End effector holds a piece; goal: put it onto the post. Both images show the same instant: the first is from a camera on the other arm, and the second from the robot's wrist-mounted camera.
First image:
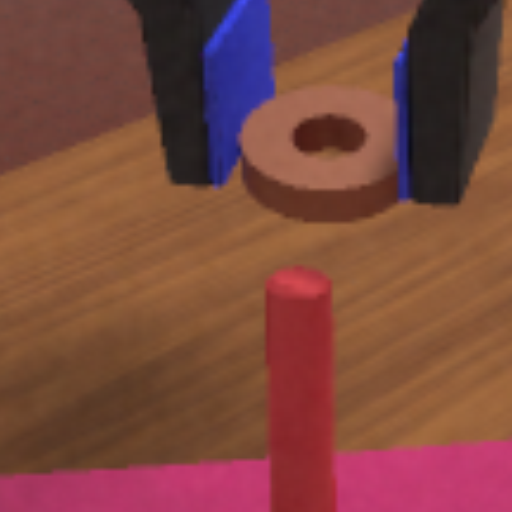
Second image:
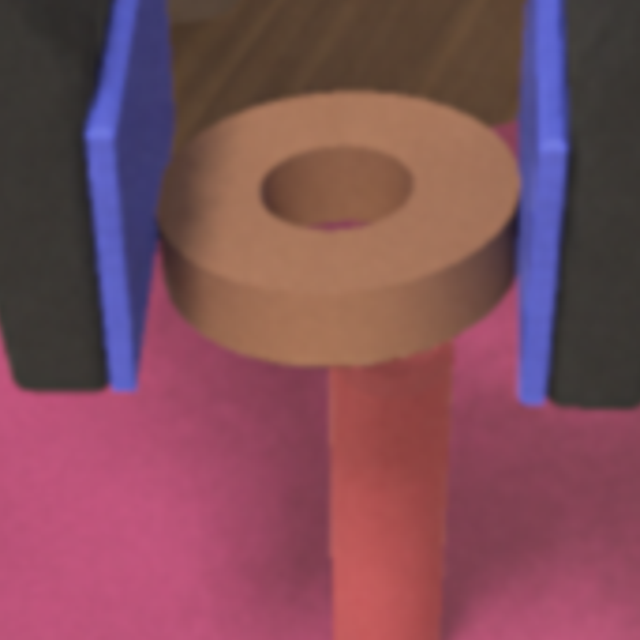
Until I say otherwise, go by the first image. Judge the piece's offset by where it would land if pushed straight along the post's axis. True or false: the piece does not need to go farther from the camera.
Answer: True
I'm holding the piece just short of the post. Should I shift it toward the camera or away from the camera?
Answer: I should shift it toward the camera.
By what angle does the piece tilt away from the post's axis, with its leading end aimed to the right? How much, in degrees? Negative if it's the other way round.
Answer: 0
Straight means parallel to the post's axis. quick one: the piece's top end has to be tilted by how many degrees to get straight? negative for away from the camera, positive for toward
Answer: -16°
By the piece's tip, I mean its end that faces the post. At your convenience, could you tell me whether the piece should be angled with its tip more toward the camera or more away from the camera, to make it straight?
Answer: Toward
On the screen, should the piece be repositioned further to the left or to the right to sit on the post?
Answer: It should be repositioned further to the left.
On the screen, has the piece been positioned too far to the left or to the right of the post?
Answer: It has been positioned too far to the right.
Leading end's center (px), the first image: (329, 171)
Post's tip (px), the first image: (298, 276)
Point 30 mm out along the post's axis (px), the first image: (293, 24)
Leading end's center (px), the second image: (341, 263)
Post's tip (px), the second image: (391, 338)
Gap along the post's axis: 11.5 mm
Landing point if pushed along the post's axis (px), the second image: (342, 389)
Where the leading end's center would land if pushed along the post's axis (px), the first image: (331, 265)
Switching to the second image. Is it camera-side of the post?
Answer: Yes.
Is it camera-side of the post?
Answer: Yes.
